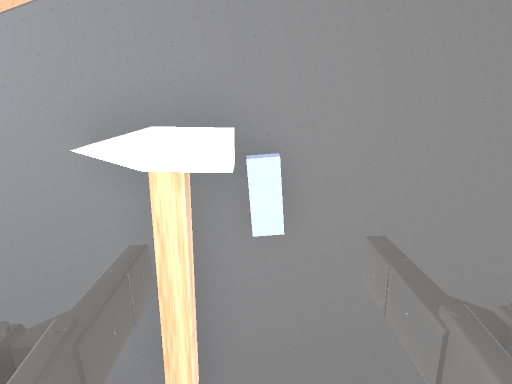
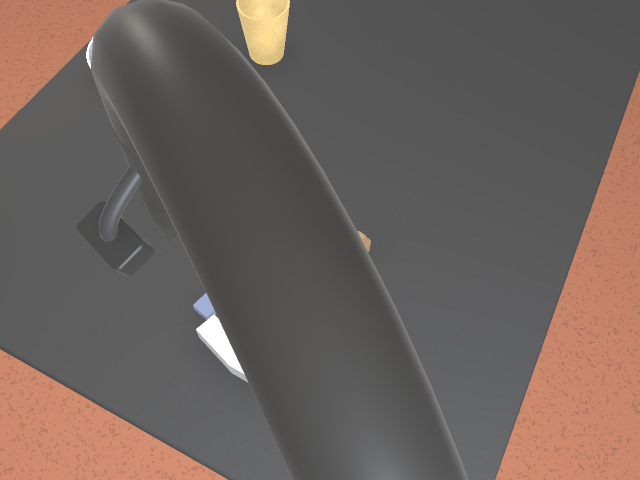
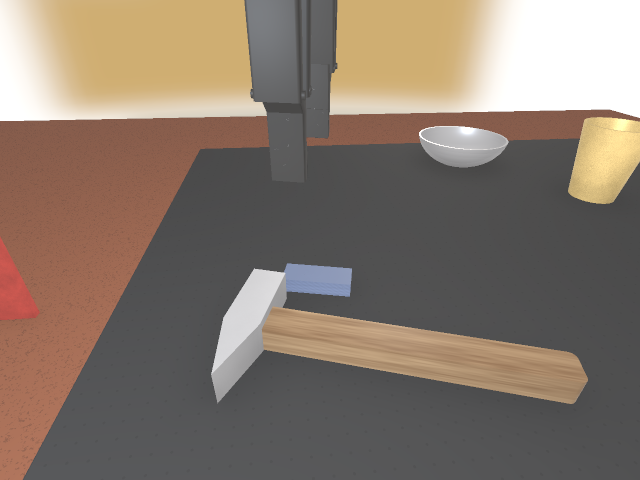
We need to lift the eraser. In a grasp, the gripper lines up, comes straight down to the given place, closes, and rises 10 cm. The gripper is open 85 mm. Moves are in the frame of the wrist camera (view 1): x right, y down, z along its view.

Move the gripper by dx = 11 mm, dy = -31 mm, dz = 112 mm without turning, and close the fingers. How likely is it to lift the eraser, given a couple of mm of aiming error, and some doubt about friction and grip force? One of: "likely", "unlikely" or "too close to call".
likely

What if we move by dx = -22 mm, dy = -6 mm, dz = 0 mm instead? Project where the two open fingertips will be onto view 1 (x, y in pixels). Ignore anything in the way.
[97, 251] and [309, 243]

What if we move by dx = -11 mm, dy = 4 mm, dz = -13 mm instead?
[111, 286] and [346, 277]
